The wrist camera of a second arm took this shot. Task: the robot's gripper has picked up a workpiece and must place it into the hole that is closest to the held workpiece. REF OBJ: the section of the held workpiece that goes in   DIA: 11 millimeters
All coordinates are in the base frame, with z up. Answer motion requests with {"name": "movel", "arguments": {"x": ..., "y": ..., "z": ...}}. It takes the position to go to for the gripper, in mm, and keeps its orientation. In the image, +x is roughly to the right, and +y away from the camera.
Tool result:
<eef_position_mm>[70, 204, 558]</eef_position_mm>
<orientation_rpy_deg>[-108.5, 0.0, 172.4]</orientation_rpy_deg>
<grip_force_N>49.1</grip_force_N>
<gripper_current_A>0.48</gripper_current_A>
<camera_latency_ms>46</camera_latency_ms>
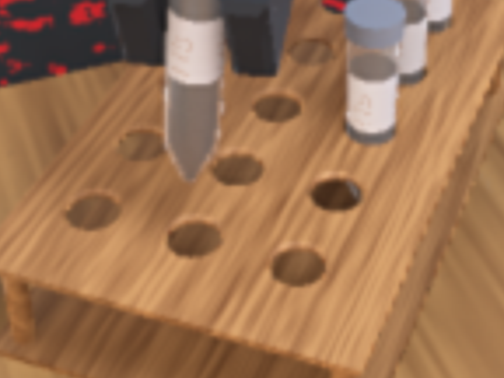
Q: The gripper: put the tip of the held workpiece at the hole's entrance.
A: {"name": "movel", "arguments": {"x": 70, "y": 204, "z": 542}}
